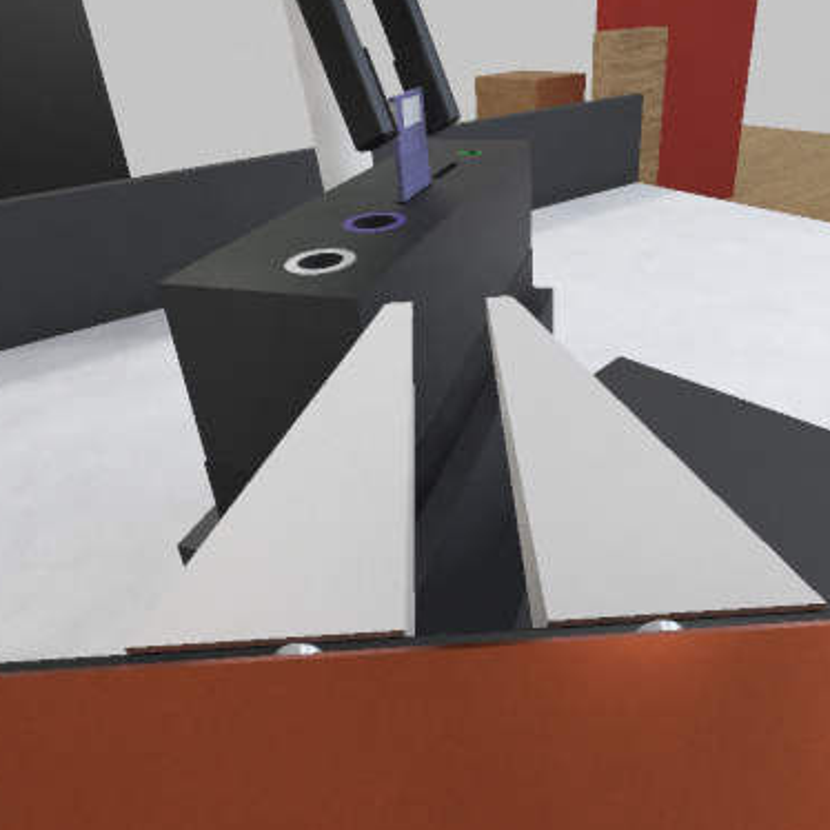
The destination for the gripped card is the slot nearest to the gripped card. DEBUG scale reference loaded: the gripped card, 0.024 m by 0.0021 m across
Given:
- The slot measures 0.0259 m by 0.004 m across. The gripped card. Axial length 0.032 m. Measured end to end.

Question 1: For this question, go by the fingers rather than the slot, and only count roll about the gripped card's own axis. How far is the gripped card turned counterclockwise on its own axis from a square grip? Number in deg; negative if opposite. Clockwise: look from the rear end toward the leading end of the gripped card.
23
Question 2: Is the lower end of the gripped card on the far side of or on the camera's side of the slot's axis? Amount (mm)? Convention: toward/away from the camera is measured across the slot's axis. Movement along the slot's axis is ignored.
Can't tell exactly from this view: somewhere between 4.0 mm to the camera's side and 9.0 mm to the far side. I'd look again from closer, or from another side.
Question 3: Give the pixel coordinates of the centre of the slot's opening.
(414, 193)
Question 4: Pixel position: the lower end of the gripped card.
(415, 192)
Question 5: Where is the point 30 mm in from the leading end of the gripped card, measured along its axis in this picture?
(406, 99)
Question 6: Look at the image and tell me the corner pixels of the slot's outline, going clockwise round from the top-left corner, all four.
(394, 203), (422, 183), (433, 183), (405, 203)
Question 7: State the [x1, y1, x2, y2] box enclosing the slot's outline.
[394, 183, 433, 203]
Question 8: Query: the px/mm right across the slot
3.0
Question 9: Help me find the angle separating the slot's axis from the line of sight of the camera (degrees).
76 degrees
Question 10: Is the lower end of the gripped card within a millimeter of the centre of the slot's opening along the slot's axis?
yes
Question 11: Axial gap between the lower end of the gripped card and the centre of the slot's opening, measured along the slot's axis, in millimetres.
0.2 mm
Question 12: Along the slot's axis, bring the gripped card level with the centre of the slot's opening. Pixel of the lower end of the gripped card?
(415, 193)
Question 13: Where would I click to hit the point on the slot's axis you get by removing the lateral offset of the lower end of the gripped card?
(414, 192)
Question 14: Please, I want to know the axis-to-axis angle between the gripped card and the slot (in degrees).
0 degrees
